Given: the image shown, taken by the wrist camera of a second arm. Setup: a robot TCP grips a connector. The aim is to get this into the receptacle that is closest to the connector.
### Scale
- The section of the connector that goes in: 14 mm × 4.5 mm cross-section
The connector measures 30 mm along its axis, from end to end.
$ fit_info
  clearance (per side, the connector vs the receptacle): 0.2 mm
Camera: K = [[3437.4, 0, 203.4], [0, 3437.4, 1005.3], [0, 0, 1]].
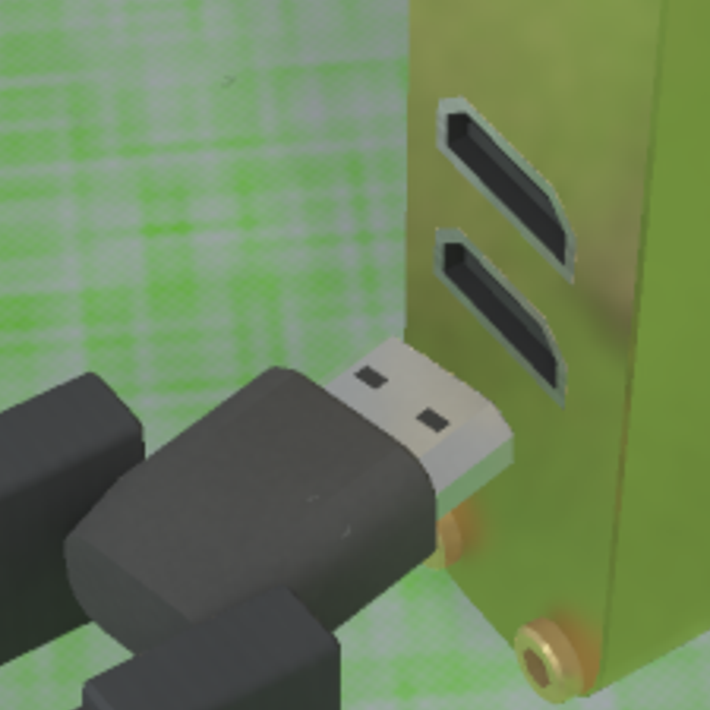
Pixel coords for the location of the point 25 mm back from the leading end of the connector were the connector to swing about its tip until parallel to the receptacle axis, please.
[148, 542]

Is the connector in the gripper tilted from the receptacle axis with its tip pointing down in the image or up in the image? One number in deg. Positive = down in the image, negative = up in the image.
-9

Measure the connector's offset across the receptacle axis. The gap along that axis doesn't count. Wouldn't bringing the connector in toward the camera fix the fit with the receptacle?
No

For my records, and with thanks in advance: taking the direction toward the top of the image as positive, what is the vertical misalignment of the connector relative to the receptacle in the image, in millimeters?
-3.4 mm

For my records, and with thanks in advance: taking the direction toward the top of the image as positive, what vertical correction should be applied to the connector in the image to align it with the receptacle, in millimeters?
+3.4 mm

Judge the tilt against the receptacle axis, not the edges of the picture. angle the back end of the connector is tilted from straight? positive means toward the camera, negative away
+7°

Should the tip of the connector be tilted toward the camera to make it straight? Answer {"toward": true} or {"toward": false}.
{"toward": true}

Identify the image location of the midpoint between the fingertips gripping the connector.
[217, 587]

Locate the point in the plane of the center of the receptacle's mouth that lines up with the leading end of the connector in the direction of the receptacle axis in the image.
[532, 344]

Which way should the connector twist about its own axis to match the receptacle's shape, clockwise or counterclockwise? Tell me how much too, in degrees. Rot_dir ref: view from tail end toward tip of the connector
clockwise, 3°

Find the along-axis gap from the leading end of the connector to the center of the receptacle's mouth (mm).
7.6 mm

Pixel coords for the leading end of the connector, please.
[445, 389]

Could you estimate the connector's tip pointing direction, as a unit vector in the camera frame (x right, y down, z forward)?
[0.73, -0.59, 0.34]

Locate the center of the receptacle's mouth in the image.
[500, 307]
